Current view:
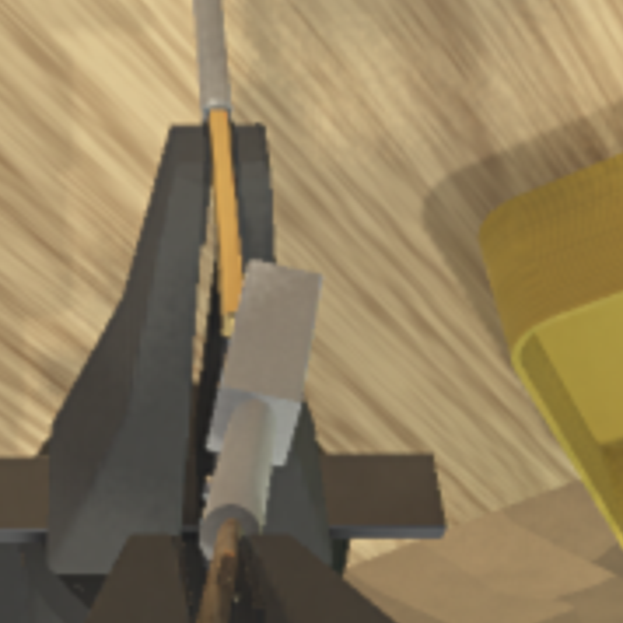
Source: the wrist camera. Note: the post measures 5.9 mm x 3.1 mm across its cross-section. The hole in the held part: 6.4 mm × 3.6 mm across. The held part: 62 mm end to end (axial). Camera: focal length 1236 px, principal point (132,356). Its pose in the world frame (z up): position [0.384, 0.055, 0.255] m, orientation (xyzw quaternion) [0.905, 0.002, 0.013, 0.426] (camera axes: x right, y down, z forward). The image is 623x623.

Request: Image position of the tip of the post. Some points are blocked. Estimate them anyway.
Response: (234,328)
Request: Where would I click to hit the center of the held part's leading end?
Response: (278,298)
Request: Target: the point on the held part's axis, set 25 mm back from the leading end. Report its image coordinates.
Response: (250,434)
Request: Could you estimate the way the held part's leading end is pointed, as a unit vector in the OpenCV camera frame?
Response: [0.22, -0.72, 0.66]
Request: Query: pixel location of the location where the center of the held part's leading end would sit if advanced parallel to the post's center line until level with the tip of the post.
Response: (277,288)
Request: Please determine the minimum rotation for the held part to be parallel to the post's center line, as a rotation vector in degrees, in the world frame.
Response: [7, 14, 1]
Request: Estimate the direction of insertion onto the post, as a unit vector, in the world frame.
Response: [0.00, 0.07, -1.00]
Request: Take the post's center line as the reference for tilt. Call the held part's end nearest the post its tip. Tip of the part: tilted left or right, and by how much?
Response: Right by 13°
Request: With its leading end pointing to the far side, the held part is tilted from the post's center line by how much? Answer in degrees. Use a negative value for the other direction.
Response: +9
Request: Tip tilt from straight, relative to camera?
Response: 9° away from the camera.
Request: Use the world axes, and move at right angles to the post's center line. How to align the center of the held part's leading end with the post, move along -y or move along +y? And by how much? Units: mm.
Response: 9 mm -y
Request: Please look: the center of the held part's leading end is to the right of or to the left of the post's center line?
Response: Right
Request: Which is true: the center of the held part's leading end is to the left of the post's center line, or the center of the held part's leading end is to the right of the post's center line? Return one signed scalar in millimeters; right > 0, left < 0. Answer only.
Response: +7
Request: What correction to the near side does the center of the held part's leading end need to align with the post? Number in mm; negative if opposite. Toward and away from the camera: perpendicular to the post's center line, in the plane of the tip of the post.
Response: -8
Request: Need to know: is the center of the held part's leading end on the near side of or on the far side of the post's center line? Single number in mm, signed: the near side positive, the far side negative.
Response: +8
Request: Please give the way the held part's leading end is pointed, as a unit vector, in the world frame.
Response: [0.24, -0.05, -0.97]
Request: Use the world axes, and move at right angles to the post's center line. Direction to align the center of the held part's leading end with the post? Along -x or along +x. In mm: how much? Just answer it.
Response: 5 mm -x
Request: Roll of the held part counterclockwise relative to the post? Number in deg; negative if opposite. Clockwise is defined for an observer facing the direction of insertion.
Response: -3
